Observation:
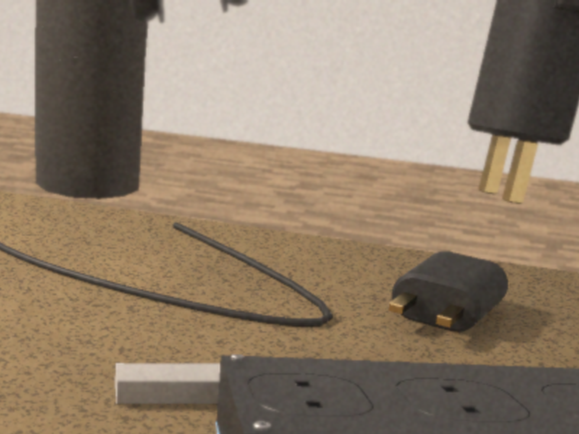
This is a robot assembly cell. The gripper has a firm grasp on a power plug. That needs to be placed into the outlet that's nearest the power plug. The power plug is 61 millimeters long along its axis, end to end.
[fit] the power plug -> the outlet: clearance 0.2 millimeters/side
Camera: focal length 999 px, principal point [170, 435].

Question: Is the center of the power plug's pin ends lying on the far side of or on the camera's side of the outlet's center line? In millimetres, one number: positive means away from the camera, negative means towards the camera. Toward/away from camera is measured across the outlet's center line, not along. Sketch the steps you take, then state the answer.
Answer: Tip at [499, 197], outlet at [460, 398]
Gap along the axis ≈ 62.6 mm
Pushed straight in, it lands at [468, 396]
Its miss has a component of 3.2 px away from the camera
Scale that way ≈ 0.85 px/mm
Offset = 3.2 / 0.85 = 3.8 mm
=> 3.8

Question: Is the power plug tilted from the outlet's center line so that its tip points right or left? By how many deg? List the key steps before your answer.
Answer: Tip at [499, 197]
50 mm back along its center line: [544, 18]
If it were straight, that would be at [526, 17]
The difference has a component of 18.5 px right
At about 3.72 px/mm, that's 18.5 / 3.72 = 5.0 mm
Its tail end leans asin(5.0 / 50) = 6° that way, so its tip points left
=> Left, 6°

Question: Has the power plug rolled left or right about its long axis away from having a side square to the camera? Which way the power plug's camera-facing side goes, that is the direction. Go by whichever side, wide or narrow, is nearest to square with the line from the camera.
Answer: Right

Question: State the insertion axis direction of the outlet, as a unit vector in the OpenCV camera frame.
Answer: [-0.05, 0.94, 0.33]
